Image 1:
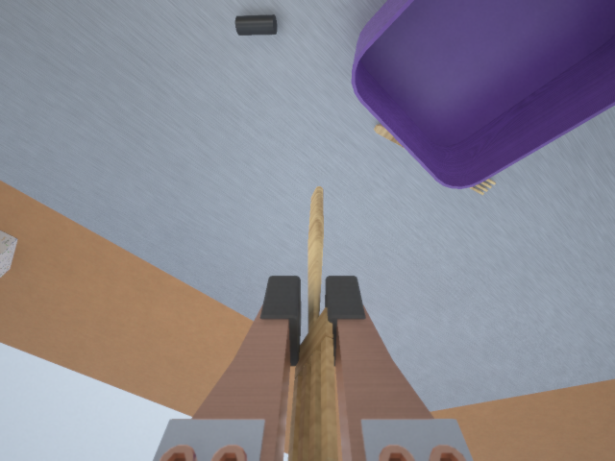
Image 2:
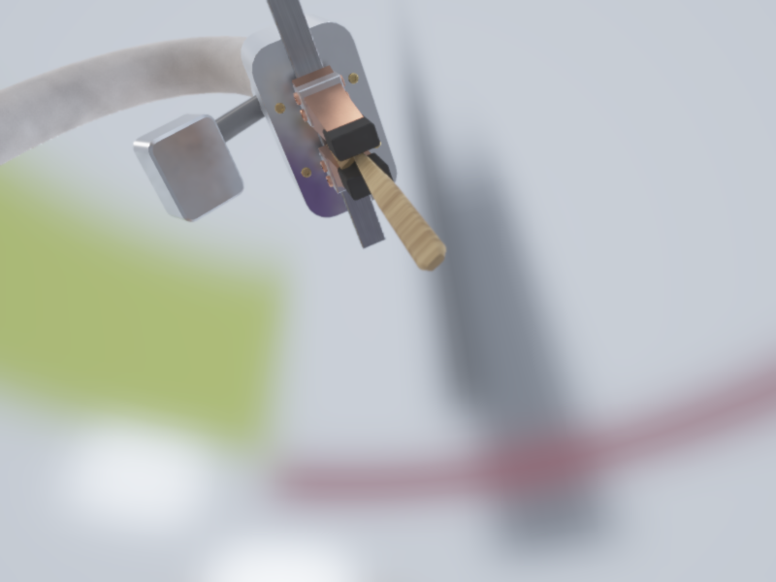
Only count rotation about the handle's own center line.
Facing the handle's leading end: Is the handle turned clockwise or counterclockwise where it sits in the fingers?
Counterclockwise
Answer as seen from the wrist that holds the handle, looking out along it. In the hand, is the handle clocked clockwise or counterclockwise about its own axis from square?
Clockwise
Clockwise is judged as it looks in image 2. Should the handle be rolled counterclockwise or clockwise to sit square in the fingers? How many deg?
Clockwise, 26°
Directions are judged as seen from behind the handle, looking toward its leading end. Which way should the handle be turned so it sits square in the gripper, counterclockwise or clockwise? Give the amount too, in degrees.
Counterclockwise, 26°
